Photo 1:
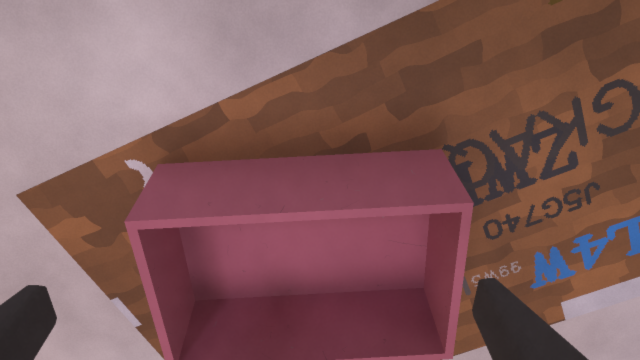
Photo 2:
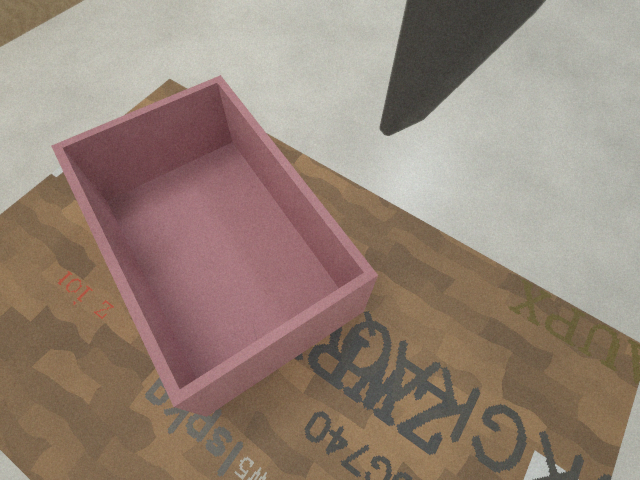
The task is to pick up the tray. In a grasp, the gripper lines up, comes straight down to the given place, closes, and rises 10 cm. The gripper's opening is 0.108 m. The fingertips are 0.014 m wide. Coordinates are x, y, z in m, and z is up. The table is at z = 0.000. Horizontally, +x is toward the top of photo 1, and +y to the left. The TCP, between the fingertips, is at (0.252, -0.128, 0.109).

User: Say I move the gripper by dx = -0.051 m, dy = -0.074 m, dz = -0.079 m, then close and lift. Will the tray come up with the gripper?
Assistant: Yes

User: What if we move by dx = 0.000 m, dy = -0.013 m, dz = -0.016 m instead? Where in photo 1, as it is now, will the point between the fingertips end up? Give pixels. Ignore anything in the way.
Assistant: (317, 258)

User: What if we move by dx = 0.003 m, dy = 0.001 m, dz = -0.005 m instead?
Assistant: (262, 278)

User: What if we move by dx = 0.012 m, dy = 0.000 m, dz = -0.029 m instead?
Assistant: (270, 199)

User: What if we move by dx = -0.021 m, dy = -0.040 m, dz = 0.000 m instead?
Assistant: (412, 353)

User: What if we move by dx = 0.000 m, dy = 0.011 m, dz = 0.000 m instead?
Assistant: (224, 300)

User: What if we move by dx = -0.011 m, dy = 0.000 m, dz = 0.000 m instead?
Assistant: (268, 329)

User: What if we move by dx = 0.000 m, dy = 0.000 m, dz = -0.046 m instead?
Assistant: (275, 204)
